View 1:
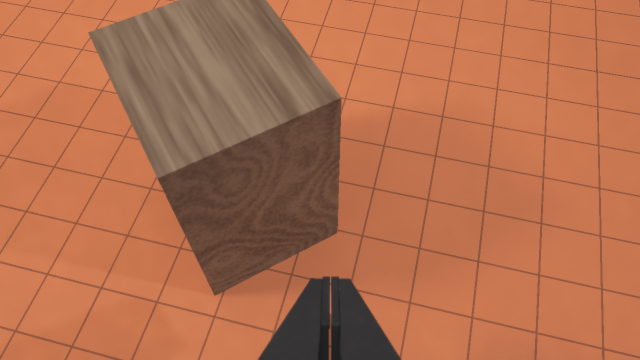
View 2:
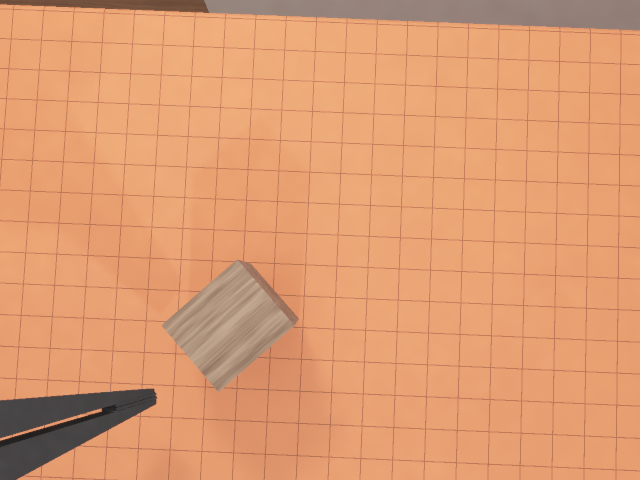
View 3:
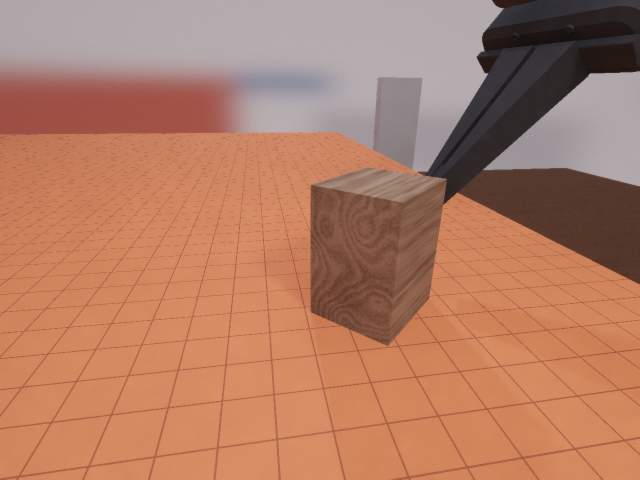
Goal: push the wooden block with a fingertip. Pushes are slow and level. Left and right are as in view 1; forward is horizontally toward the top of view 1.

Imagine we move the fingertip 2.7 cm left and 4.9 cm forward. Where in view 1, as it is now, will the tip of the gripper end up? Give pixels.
(231, 137)

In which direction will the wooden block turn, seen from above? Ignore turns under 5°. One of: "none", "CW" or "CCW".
none

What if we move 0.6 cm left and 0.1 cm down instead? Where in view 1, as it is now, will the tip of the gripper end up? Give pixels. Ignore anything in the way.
(304, 310)

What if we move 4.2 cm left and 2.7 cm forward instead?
(163, 206)
